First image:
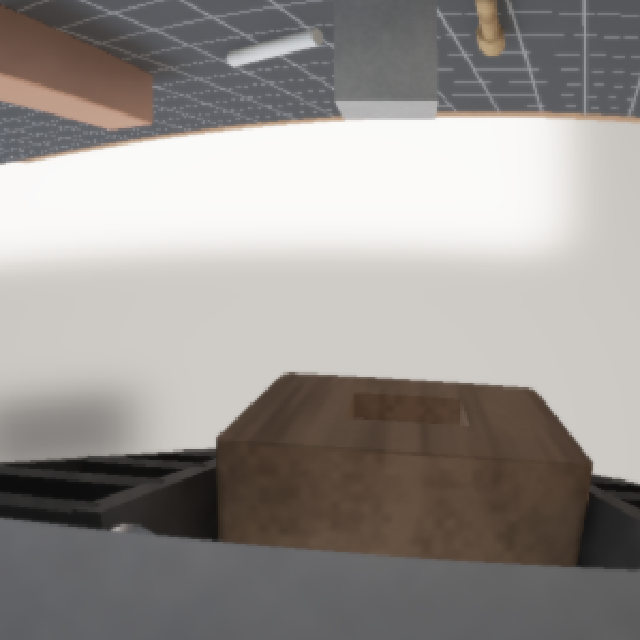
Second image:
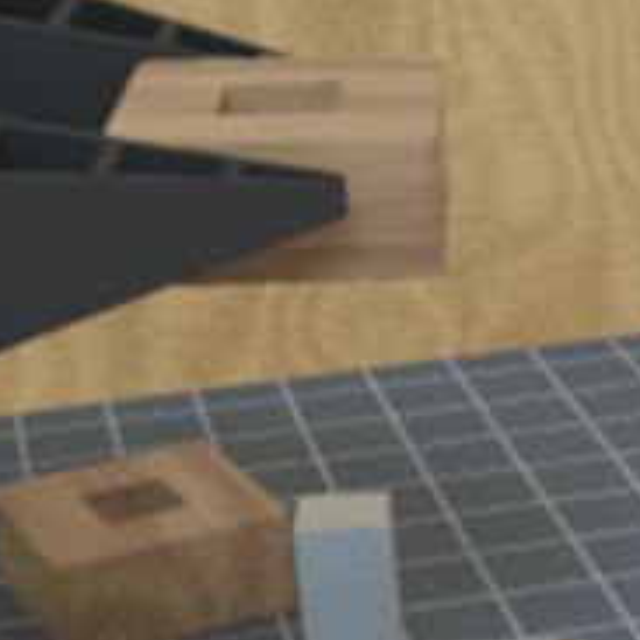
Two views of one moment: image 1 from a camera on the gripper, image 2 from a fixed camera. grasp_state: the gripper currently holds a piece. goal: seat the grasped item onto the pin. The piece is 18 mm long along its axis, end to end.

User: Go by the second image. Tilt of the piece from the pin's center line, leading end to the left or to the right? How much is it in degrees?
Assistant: left, 1°
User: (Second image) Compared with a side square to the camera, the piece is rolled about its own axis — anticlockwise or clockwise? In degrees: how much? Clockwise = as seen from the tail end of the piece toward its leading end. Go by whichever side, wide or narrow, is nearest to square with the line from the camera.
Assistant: clockwise, 6°
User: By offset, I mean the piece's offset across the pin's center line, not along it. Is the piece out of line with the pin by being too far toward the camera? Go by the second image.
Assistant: No
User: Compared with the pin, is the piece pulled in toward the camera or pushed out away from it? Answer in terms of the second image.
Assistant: Pushed out
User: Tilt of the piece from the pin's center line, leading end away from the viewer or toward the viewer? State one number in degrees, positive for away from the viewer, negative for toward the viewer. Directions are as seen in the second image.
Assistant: 2
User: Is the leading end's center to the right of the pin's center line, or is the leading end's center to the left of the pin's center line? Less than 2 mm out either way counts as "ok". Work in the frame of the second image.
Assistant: left
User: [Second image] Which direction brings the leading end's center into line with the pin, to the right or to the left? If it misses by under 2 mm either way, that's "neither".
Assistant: right
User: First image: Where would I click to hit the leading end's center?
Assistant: [407, 407]
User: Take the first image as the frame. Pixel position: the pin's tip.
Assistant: [387, 110]
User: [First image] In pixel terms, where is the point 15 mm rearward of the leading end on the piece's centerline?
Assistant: [400, 511]
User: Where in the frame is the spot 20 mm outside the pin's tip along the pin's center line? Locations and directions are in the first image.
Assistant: [387, 255]
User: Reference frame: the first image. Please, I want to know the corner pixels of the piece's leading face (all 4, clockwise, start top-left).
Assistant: [211, 439], [282, 371], [535, 387], [597, 465]
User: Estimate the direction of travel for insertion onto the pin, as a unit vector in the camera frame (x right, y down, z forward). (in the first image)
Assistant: [0.00, -0.96, -0.29]
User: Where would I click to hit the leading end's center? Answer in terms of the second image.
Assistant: [293, 232]
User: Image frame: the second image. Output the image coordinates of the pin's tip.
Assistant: [341, 511]
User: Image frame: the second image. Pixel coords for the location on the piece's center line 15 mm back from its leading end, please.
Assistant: [282, 123]
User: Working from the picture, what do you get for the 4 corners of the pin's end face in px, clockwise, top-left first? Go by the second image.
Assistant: [299, 496], [388, 492], [385, 527], [293, 532]
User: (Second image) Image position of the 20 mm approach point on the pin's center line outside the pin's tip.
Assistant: [328, 379]
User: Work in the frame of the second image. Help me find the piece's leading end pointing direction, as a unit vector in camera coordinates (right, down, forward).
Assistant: [0.01, 0.87, 0.49]
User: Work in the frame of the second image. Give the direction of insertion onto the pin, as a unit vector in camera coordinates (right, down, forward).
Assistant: [0.03, 0.88, 0.47]
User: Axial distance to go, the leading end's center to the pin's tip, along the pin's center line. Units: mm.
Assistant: 40.3 mm
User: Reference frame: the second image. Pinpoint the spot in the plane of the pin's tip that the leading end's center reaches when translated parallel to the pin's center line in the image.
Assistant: [322, 504]
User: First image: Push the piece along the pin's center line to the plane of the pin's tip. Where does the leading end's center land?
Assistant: [411, 106]
